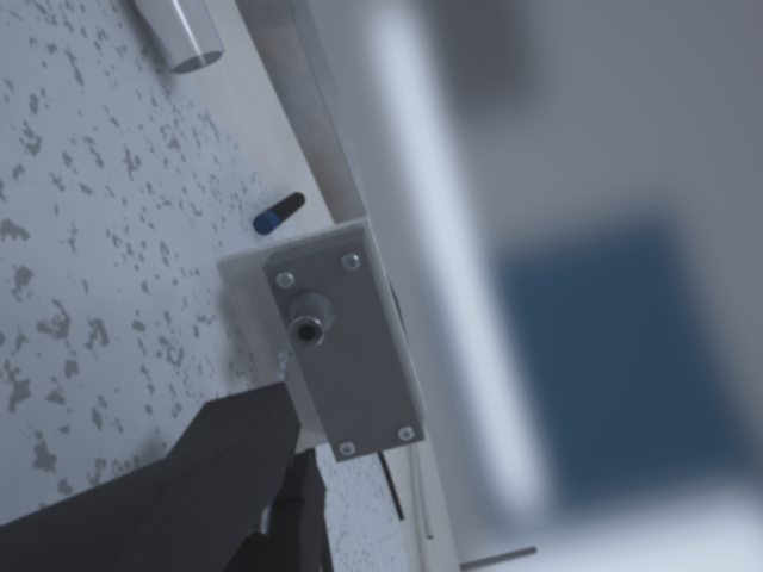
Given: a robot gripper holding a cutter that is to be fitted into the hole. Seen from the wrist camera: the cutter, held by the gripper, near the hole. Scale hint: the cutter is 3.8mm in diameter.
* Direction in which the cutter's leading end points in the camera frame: [-0.07, -0.52, 0.85]
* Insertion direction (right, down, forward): [-0.03, -0.33, 0.94]
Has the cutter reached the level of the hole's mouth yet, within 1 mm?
No
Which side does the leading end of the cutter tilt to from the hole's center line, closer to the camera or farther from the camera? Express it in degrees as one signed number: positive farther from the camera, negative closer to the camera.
-10
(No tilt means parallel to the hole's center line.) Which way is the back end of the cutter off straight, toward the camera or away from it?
Away from the camera, by 10°.
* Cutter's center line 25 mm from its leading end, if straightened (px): (268, 404)
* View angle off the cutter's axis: 38 deg
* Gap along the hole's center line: 11.6 mm
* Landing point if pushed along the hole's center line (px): (292, 335)
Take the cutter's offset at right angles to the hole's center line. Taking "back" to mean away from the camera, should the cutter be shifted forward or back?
forward
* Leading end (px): (285, 354)
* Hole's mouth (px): (306, 333)
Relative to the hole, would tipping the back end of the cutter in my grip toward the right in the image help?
No
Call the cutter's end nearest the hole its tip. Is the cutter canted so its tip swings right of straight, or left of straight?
Left
